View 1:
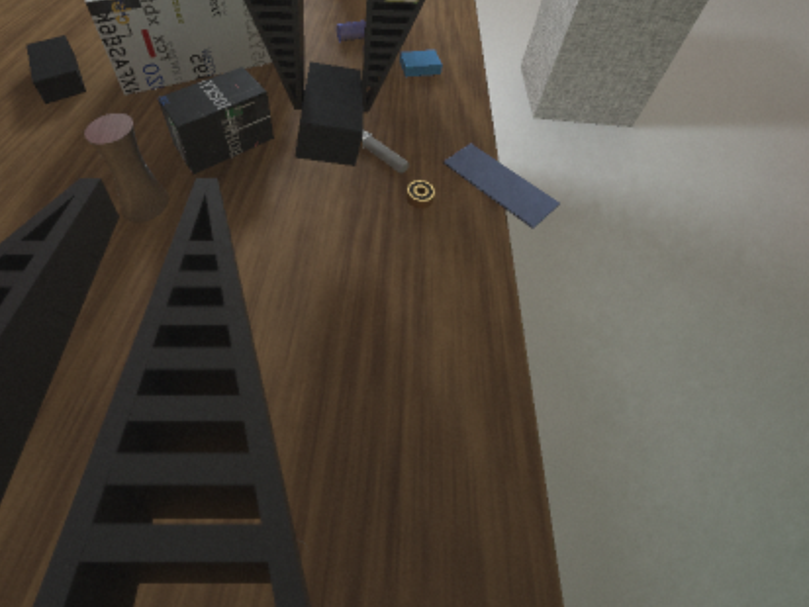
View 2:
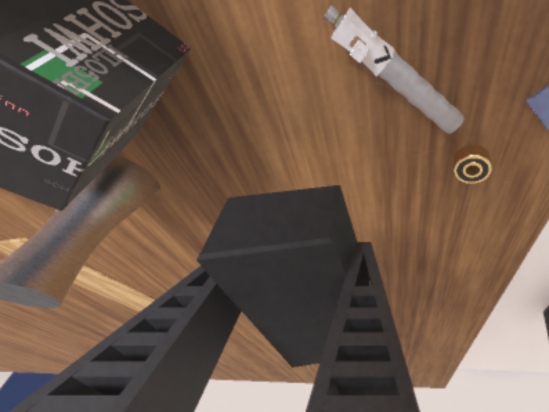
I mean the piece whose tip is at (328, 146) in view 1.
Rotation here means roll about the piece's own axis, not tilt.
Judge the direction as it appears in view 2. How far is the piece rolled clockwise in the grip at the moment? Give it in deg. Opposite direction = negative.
-8

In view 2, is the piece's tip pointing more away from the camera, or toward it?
Away

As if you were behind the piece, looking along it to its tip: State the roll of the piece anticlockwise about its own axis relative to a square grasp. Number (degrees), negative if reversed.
8

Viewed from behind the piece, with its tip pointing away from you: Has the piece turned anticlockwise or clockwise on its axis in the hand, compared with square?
Anticlockwise

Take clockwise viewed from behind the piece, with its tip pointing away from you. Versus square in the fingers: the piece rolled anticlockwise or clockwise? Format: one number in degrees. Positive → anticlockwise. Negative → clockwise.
8
